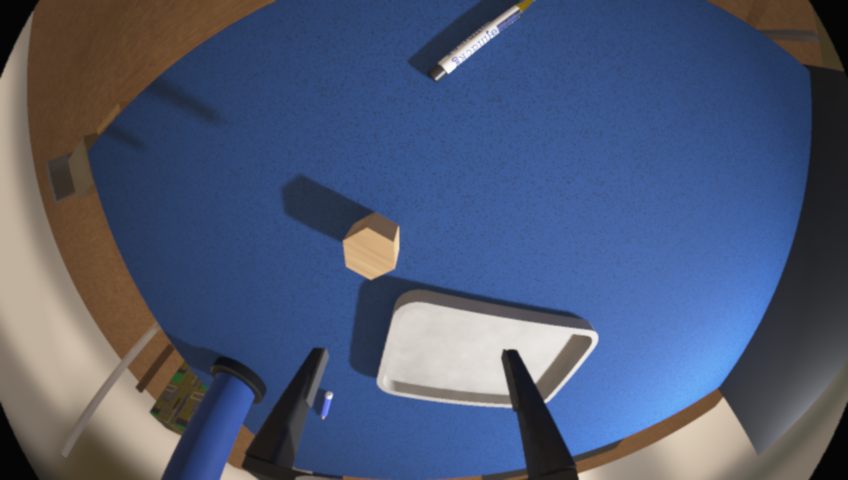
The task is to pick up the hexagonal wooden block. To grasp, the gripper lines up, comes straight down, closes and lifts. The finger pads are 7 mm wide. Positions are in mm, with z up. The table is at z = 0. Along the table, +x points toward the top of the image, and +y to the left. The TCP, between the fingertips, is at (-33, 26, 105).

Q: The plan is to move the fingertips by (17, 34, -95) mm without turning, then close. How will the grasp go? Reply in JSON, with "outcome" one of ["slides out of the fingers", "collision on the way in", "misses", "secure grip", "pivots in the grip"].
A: {"outcome": "secure grip"}
